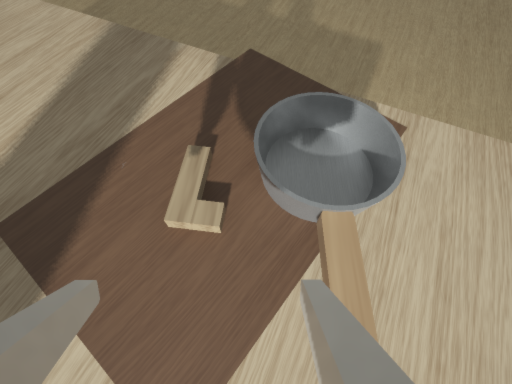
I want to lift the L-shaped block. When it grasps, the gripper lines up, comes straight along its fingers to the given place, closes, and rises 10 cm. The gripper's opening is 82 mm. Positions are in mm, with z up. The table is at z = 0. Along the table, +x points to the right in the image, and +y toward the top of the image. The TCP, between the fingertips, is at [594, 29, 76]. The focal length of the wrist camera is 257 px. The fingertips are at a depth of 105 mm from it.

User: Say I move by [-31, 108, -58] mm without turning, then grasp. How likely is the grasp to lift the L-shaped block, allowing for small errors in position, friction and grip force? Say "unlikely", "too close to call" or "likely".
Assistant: too close to call

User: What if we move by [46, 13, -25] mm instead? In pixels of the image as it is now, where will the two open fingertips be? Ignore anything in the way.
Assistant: [220, 272] and [377, 271]

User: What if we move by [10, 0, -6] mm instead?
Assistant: [129, 292] and [320, 291]

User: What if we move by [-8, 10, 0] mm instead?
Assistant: [85, 264] and [278, 264]

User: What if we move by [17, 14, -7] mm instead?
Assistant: [153, 260] and [331, 259]
